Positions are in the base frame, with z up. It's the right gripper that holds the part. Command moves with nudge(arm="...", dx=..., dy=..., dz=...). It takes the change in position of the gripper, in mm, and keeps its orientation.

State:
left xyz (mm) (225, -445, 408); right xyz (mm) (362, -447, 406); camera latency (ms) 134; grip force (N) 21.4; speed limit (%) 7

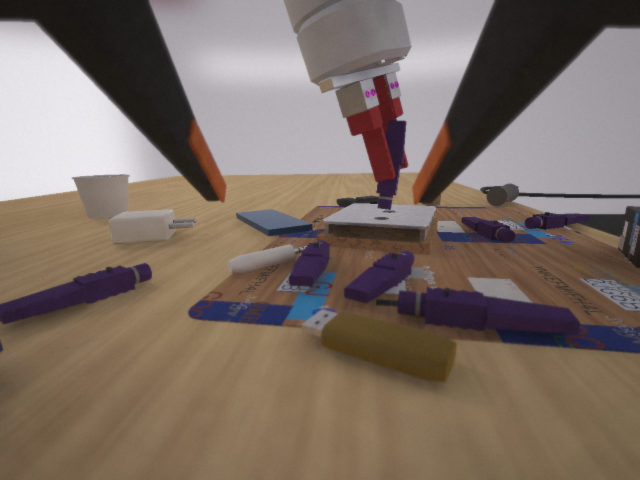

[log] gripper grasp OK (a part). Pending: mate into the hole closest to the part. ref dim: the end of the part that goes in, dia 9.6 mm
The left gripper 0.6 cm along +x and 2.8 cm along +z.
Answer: nudge(arm="left", dx=6, dy=0, dz=28)
